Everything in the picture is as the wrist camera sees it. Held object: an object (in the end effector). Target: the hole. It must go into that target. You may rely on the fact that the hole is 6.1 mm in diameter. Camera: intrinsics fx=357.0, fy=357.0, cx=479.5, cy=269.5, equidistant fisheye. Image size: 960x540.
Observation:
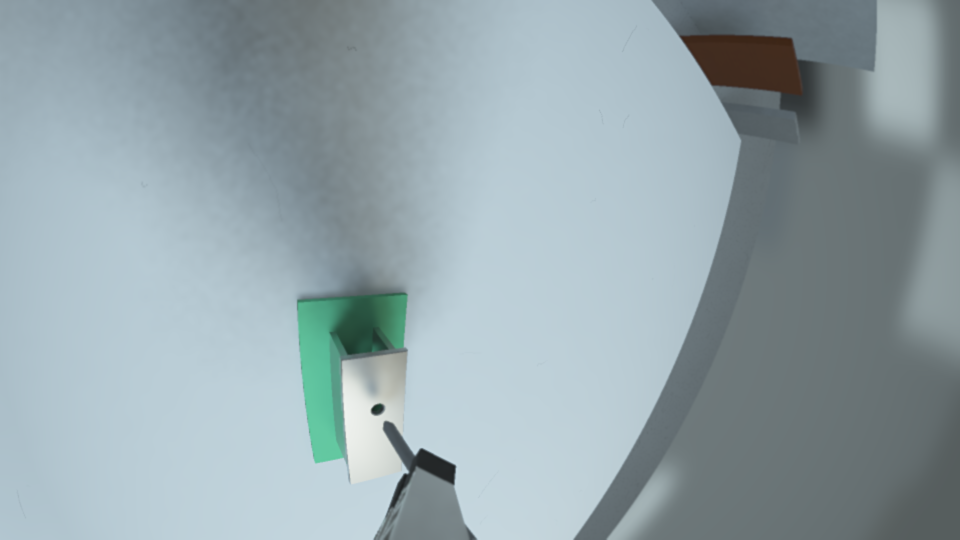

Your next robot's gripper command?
It's lined up and straight, so slide it straight in.
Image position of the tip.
(385, 422)
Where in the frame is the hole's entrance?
(378, 409)
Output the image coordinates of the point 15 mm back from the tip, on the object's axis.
(400, 446)
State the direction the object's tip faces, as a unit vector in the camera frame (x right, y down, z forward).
[-0.56, -0.31, 0.77]
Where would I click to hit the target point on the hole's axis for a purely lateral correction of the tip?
(385, 422)
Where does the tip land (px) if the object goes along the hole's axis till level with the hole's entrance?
(378, 409)
